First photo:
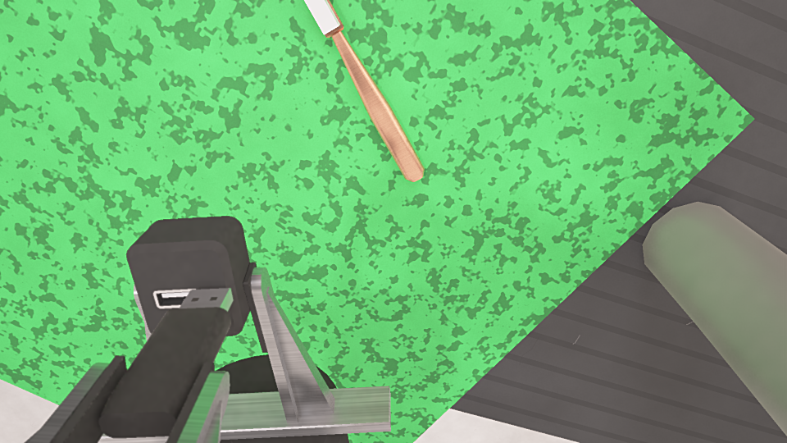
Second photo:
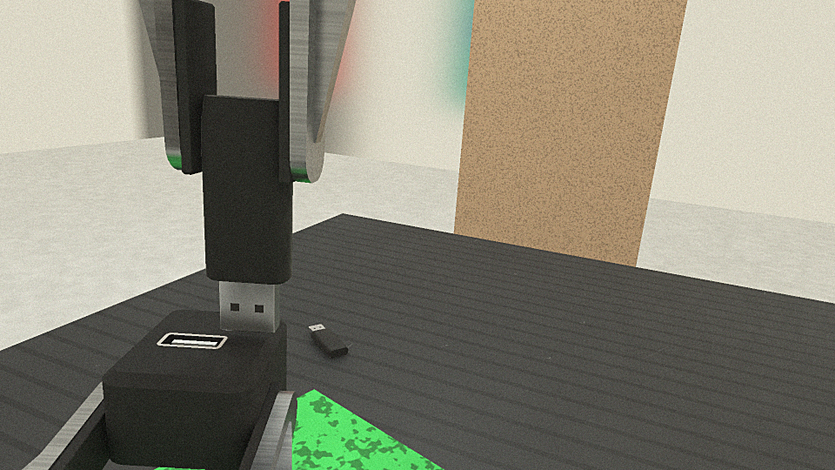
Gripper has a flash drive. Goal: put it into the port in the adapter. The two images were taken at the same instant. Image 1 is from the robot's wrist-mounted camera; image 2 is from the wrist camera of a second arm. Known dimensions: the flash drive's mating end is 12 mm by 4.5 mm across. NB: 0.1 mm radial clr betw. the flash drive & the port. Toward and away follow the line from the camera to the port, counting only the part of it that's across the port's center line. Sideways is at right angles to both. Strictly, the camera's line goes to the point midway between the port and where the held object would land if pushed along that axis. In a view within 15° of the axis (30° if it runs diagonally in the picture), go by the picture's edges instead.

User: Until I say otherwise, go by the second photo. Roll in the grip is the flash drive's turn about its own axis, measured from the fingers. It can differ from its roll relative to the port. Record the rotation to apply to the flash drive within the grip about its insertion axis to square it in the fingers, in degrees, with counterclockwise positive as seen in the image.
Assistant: -8.6°
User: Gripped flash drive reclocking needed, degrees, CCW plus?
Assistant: -8.6°
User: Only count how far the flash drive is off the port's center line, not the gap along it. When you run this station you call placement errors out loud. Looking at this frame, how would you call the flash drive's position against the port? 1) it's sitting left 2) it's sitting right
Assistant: 2
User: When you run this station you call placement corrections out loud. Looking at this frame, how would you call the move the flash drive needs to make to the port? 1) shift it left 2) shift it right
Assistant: 1
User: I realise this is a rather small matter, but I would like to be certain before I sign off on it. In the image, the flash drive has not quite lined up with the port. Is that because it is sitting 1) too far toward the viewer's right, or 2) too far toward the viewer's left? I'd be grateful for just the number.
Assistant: 1
